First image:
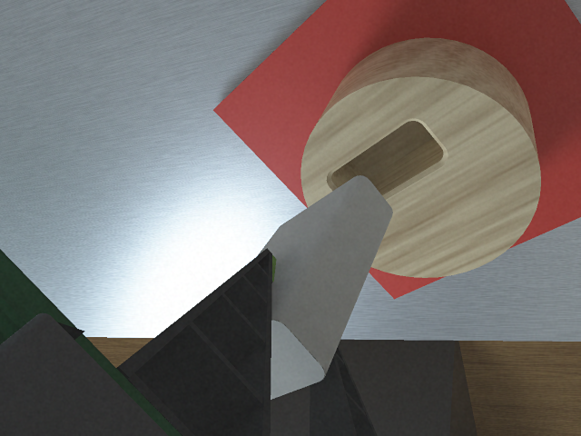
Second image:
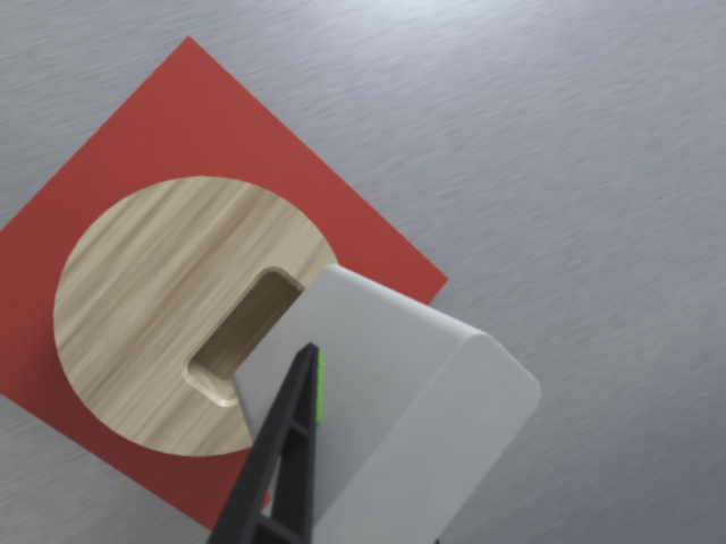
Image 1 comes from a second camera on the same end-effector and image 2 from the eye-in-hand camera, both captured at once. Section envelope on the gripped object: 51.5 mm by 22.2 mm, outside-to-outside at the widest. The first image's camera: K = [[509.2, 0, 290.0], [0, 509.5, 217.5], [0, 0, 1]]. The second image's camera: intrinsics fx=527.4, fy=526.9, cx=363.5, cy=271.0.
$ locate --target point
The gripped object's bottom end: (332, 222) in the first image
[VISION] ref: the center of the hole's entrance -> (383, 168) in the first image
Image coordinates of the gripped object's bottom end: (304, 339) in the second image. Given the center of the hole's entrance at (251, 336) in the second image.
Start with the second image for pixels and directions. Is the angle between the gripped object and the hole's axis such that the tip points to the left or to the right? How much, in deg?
5° left

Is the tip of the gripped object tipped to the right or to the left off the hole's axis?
left

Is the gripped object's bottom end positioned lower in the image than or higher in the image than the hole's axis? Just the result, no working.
higher

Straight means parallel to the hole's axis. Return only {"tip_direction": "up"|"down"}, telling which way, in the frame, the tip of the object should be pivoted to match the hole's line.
{"tip_direction": "down"}
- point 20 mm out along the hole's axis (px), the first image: (377, 191)
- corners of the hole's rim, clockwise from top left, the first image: (326, 178), (415, 118), (448, 158), (357, 212)
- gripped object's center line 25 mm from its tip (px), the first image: (312, 254)
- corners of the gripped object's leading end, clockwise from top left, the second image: (331, 258), (377, 300), (278, 419), (225, 382)
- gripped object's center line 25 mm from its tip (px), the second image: (326, 363)
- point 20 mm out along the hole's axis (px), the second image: (254, 346)
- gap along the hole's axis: 41.1 mm
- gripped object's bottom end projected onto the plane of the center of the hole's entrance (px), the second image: (287, 320)
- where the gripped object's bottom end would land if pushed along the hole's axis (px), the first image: (351, 173)
